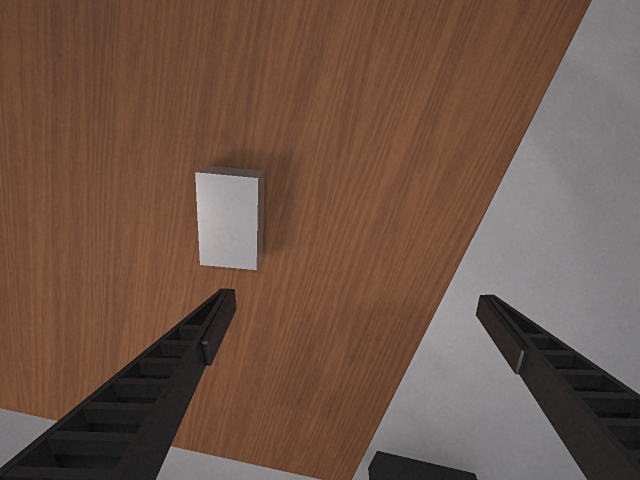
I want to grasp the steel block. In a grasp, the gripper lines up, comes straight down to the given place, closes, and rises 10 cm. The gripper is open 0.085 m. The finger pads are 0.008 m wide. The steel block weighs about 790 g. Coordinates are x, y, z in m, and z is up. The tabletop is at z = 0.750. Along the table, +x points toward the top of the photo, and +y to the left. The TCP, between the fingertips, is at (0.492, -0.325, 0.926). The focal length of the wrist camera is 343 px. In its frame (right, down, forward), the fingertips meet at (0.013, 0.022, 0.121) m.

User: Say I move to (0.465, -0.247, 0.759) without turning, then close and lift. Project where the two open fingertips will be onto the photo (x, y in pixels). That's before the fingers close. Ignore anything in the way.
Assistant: (197, 217) and (297, 219)

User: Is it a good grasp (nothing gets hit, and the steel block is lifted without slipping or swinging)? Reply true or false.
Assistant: true

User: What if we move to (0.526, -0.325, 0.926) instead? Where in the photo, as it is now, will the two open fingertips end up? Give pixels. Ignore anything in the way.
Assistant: (226, 207) and (495, 211)

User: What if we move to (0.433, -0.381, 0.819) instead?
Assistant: (360, 290) and (482, 293)

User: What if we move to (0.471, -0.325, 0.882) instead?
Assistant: (262, 287) and (434, 291)

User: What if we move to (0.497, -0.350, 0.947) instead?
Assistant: (300, 324) and (593, 331)
